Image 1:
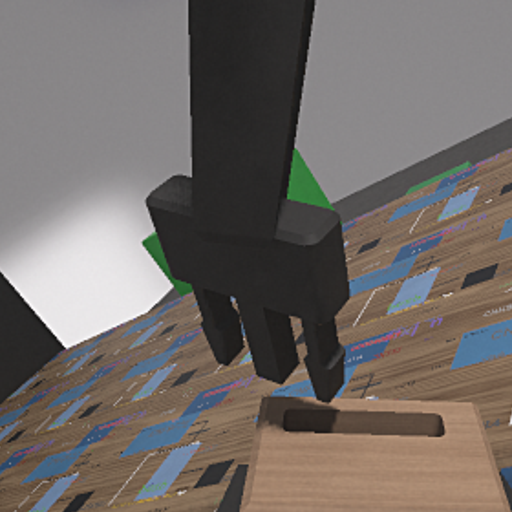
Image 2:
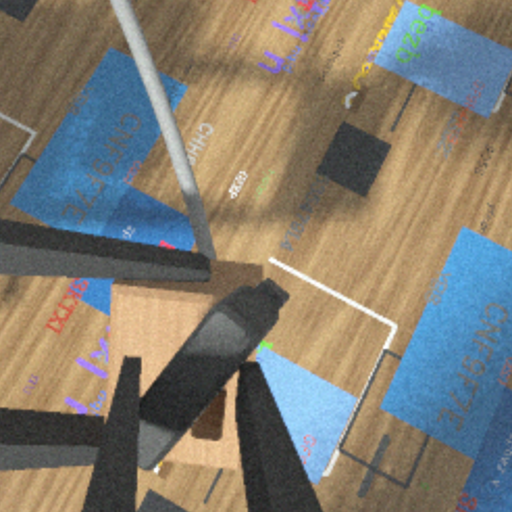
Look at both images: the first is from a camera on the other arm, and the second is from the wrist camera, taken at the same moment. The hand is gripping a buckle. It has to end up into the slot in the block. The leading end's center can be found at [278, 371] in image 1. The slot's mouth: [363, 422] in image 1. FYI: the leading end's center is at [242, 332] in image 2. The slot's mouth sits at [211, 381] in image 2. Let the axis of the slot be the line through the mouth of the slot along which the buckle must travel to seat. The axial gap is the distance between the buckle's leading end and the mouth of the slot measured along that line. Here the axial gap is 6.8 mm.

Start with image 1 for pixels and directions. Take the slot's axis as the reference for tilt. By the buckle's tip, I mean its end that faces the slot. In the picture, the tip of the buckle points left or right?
right
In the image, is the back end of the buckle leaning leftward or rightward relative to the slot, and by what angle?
Leftward, 9°
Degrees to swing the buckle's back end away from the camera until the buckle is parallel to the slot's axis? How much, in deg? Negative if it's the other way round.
15
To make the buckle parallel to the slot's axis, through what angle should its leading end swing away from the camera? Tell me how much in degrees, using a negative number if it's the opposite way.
-15
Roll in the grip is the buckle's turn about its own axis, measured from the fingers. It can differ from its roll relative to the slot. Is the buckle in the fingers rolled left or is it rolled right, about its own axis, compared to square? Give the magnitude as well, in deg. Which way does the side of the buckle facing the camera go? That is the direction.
33° left
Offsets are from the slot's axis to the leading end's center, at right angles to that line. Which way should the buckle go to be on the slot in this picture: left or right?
right
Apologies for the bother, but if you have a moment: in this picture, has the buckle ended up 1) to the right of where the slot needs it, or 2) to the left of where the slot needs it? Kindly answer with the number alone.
2
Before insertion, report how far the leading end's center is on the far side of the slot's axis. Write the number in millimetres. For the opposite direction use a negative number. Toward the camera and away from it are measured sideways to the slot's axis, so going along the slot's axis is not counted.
6
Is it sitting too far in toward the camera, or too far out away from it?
Too far out away from it
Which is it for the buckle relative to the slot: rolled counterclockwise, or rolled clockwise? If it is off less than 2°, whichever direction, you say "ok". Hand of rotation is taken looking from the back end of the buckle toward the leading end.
clockwise
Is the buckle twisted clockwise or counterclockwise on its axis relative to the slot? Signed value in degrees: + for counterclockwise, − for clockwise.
-30
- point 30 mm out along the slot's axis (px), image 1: [374, 271]
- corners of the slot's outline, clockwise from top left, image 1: [284, 408], [441, 413], [446, 437], [281, 431]
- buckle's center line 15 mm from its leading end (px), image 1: [263, 310]
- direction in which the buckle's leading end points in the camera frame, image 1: [0.10, 0.73, 0.67]
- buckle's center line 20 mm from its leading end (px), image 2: [212, 361]
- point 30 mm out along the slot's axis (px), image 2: [199, 464]
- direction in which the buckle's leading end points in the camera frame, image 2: [0.35, -0.10, 0.93]
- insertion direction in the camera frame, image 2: [0.10, -0.28, 0.96]
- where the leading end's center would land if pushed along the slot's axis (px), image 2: [243, 317]
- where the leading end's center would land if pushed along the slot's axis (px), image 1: [279, 402]
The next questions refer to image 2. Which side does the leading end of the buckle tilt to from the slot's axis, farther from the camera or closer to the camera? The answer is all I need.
farther
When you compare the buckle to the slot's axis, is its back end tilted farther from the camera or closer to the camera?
closer
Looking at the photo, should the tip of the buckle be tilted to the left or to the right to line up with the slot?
To the left.
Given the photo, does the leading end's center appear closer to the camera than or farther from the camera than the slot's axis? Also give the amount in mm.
16 mm closer
